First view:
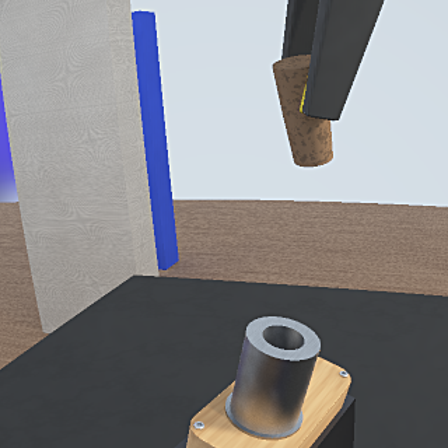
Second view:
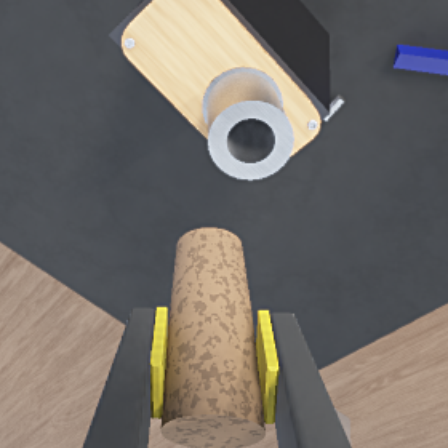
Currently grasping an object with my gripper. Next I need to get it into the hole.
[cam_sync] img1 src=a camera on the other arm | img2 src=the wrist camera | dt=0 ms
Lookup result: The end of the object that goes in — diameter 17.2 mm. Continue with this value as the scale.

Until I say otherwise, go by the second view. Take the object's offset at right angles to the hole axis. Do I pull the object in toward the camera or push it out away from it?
Push it out away from the camera, 5 mm.
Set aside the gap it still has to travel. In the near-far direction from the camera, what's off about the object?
It's too near the camera.
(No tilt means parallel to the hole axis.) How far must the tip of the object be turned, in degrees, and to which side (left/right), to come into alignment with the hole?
3 degrees, left
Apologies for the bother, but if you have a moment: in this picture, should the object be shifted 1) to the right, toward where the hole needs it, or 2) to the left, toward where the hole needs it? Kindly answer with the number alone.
1
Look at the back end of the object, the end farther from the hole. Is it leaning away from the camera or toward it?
Away
